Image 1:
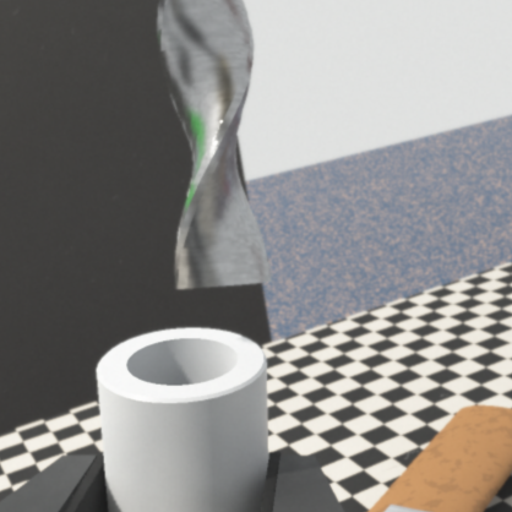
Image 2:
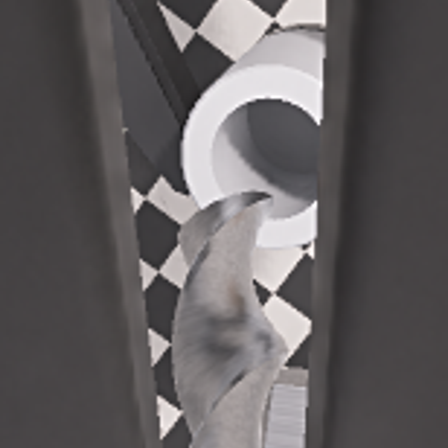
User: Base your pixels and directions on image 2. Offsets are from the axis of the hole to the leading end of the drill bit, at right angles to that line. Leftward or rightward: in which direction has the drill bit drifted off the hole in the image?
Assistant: Leftward
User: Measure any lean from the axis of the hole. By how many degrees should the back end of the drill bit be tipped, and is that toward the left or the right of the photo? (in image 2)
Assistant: 11.8°, toward the left.
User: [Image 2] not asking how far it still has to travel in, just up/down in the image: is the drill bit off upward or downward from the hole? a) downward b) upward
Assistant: a
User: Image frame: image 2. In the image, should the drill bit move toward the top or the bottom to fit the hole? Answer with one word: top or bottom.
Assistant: top
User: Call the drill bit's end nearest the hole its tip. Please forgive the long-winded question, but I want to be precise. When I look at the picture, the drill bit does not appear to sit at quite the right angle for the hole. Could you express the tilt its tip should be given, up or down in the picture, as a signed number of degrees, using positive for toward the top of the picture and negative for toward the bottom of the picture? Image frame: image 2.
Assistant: -15.6°
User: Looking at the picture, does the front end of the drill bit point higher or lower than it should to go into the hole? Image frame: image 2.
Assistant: higher
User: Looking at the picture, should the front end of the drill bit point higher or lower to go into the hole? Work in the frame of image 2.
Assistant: lower
